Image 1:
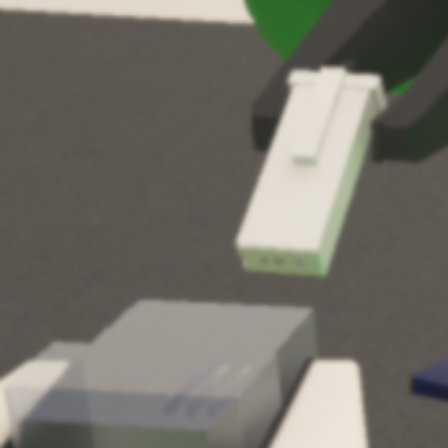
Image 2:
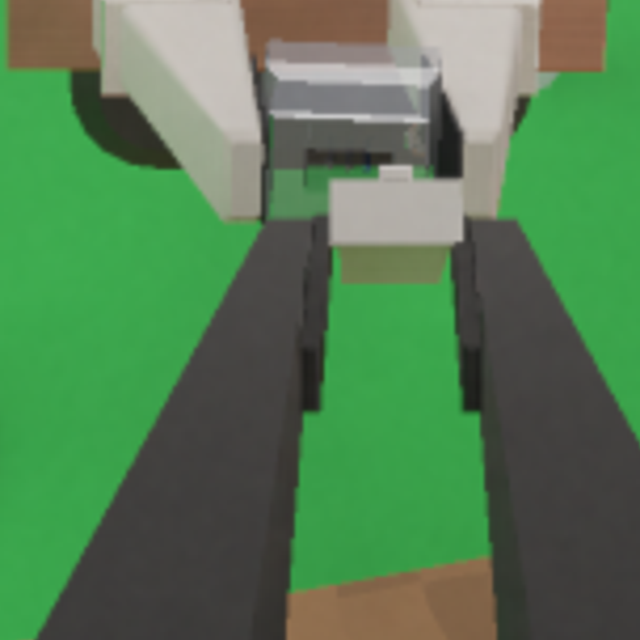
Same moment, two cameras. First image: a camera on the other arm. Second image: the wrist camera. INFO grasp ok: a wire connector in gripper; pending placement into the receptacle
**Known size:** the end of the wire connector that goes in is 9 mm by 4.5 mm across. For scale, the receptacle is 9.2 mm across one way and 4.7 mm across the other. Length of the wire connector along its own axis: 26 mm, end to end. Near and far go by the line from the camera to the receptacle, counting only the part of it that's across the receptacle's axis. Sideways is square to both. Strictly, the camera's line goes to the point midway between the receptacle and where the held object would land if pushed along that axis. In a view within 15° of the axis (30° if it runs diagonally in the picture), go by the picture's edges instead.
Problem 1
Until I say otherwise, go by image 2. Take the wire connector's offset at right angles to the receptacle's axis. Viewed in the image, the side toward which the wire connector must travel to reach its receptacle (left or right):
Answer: Left
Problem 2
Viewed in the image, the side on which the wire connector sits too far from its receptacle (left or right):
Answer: Right
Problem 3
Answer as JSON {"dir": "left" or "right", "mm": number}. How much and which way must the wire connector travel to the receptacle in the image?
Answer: {"dir": "left", "mm": 4.4}
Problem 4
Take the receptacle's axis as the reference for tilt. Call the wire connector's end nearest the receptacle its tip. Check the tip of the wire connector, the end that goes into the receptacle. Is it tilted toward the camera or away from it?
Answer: Away from it
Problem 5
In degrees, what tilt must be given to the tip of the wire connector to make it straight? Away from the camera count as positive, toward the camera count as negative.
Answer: -30°
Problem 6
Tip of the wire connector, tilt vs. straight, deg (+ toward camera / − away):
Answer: -30°
